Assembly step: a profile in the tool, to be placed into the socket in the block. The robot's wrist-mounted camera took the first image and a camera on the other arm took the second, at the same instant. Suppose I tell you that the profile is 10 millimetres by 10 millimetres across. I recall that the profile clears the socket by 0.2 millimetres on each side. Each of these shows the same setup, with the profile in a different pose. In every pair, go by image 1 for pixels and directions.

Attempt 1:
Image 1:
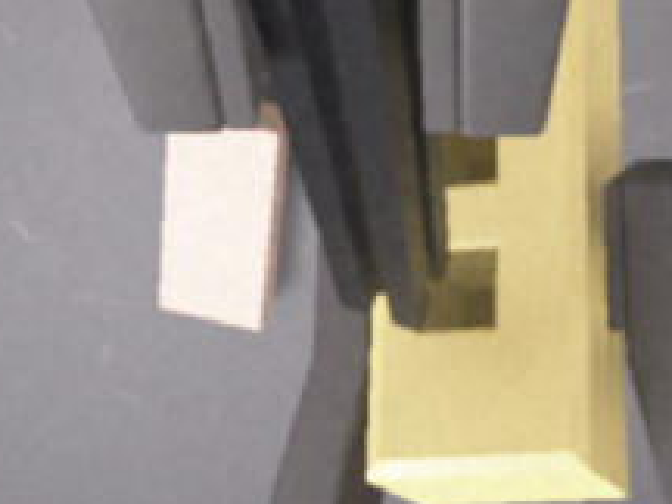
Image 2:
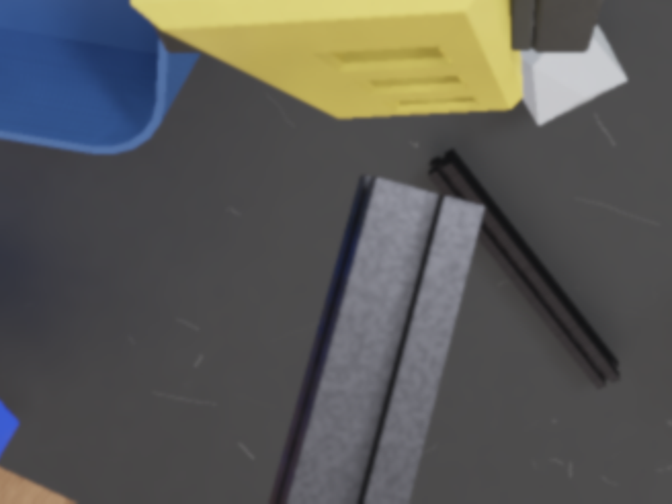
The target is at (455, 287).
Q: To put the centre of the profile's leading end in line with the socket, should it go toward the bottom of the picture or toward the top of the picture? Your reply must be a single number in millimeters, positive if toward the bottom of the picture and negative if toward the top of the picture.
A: -2.3

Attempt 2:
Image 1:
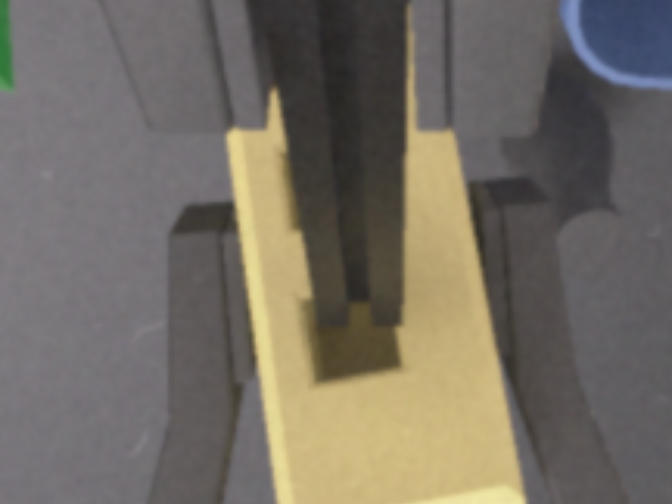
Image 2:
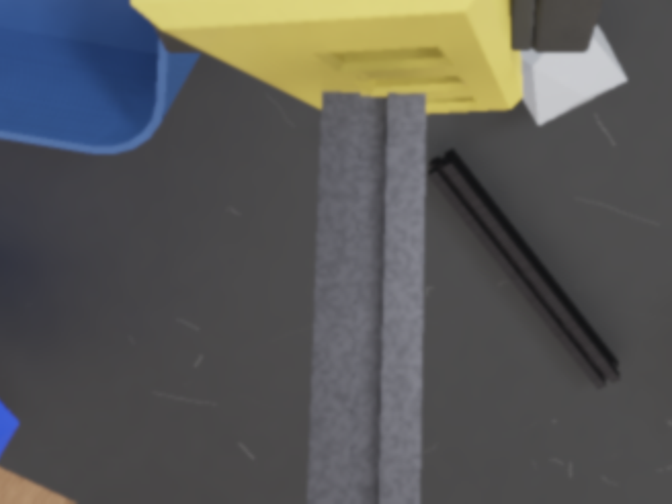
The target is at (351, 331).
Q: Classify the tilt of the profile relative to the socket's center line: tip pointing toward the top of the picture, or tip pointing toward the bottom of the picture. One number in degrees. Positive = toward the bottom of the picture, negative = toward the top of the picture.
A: 0
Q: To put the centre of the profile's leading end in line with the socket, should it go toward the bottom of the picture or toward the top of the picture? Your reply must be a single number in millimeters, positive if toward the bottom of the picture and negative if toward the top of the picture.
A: 4.8

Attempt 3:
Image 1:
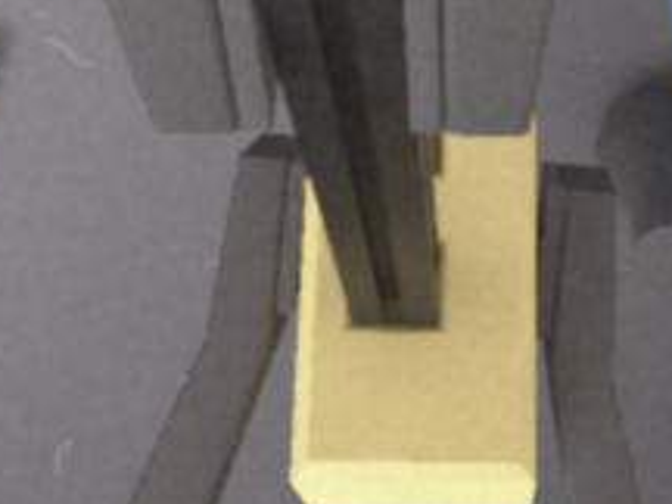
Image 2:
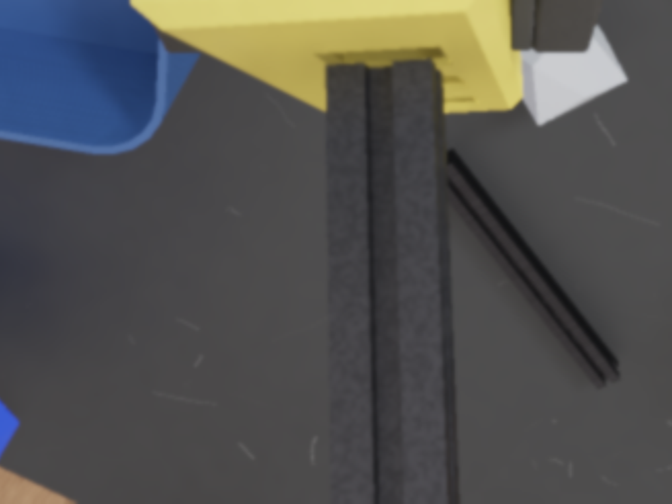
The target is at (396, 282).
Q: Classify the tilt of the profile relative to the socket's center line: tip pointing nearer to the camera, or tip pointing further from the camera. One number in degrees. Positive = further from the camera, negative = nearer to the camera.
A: 0
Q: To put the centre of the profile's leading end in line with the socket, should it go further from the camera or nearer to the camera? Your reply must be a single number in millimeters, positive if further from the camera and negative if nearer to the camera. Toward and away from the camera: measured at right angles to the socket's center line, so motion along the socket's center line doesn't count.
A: 0.0

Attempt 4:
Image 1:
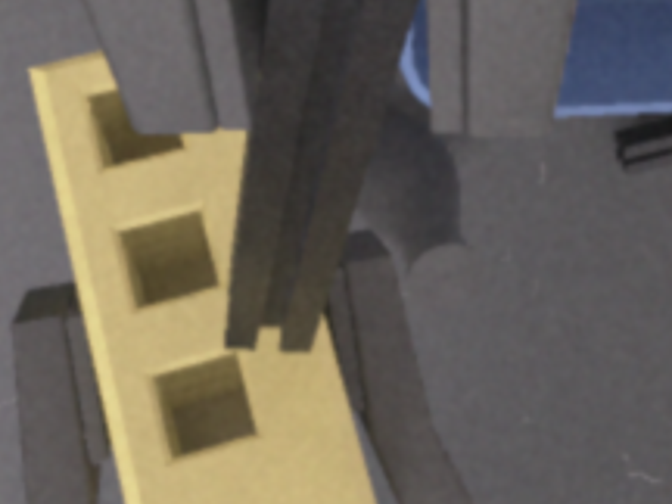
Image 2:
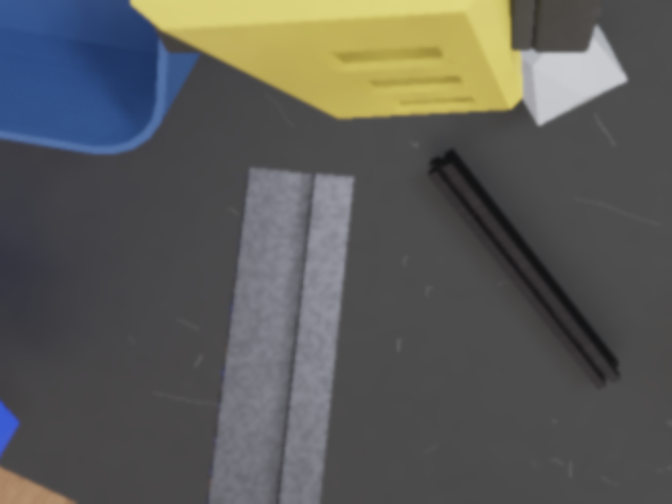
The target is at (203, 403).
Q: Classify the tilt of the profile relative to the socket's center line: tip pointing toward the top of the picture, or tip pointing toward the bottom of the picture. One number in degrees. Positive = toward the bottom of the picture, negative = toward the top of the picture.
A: 2
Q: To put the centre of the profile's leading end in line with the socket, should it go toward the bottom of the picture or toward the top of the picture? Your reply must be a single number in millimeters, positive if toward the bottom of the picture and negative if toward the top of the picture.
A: 8.9

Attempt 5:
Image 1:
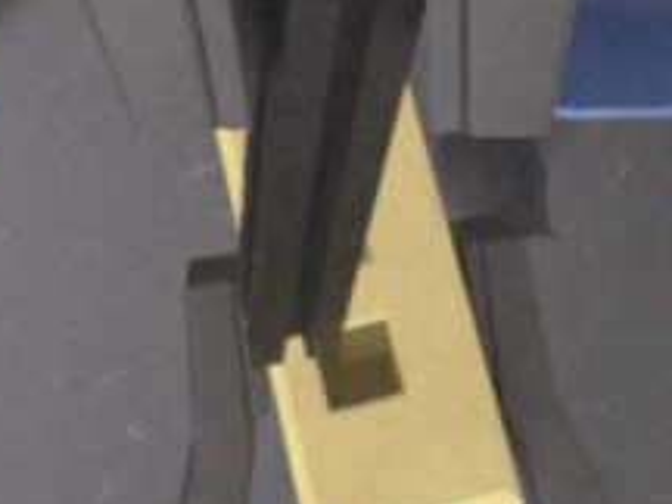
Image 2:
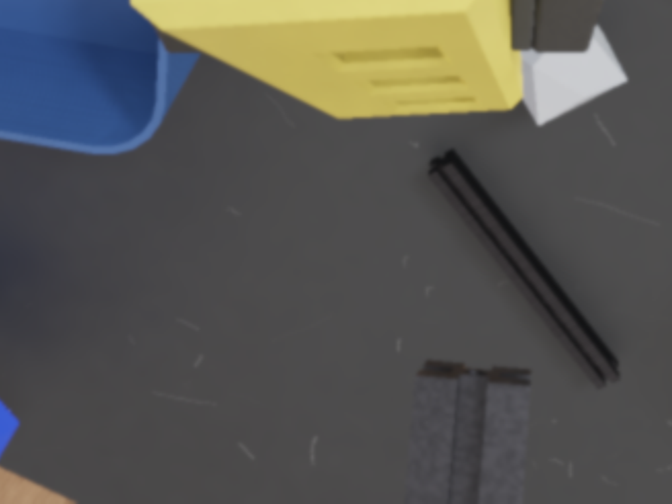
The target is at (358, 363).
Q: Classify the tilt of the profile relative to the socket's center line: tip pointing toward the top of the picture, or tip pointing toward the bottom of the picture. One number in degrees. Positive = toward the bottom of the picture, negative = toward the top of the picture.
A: 3
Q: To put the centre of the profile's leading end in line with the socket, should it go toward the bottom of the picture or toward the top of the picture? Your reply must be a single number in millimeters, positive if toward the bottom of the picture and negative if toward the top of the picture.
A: -1.9
